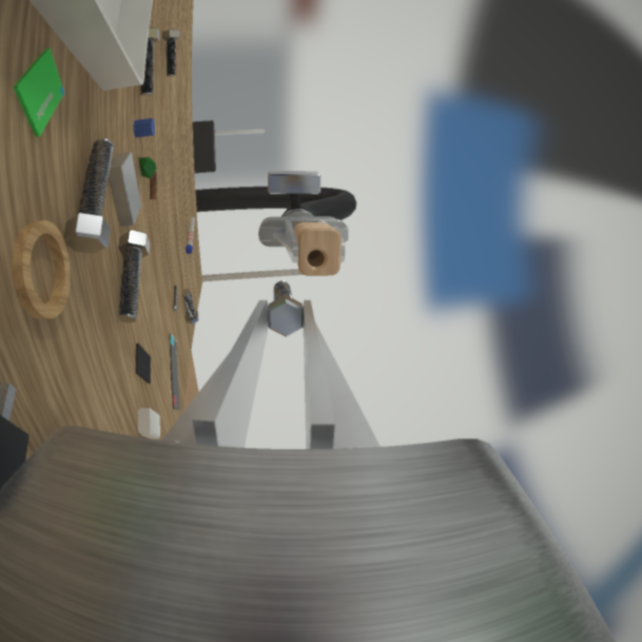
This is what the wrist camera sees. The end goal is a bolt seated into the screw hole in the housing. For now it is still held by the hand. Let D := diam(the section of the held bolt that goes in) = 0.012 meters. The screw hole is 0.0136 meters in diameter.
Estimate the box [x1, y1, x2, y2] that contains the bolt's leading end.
[273, 280, 290, 296]
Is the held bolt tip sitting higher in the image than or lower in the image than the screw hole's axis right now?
Lower
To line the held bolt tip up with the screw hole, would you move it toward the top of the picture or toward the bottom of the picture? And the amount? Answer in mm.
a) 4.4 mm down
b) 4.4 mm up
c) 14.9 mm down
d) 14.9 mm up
d
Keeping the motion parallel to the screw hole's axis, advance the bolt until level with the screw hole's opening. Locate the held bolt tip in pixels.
(280, 278)
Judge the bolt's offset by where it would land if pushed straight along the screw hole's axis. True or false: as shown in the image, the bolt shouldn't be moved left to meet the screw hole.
True
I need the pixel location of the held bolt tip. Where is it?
(281, 288)
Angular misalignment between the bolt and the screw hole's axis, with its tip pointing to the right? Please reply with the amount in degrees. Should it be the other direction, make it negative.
0
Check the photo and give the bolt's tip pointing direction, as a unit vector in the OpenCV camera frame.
[-0.06, -0.28, 0.96]
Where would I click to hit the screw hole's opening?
(316, 258)
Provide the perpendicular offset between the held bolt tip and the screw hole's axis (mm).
31.2
